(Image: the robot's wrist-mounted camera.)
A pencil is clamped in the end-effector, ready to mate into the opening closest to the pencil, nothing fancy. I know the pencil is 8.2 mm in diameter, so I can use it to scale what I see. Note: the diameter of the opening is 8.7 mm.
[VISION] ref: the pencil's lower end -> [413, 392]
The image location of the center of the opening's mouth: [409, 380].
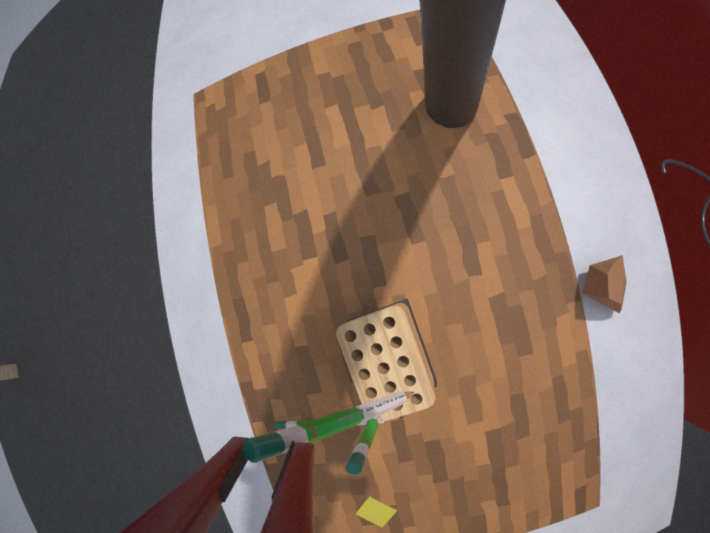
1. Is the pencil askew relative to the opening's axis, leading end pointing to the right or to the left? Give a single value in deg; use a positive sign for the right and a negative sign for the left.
21

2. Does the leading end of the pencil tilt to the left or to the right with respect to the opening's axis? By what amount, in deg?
right, 21 degrees

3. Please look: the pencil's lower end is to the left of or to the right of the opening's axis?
right

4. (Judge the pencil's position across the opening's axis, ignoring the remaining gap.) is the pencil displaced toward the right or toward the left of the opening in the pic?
toward the right

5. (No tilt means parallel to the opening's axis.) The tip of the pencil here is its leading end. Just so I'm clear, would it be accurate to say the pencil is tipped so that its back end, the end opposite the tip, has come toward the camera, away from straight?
Yes

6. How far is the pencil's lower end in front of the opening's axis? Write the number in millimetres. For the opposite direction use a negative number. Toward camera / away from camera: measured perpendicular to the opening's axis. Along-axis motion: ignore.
1

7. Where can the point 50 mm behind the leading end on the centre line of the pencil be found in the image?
[375, 408]

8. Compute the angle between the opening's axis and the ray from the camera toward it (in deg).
15 degrees

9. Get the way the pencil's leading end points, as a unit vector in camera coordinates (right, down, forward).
[0.53, 0.16, 0.84]

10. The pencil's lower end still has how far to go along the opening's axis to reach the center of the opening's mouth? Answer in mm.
Unclear at this size: probably 11 to 37 mm. A closer look would help.

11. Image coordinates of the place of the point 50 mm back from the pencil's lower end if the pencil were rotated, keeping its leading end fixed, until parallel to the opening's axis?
[409, 422]

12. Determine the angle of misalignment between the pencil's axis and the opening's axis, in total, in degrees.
21 degrees
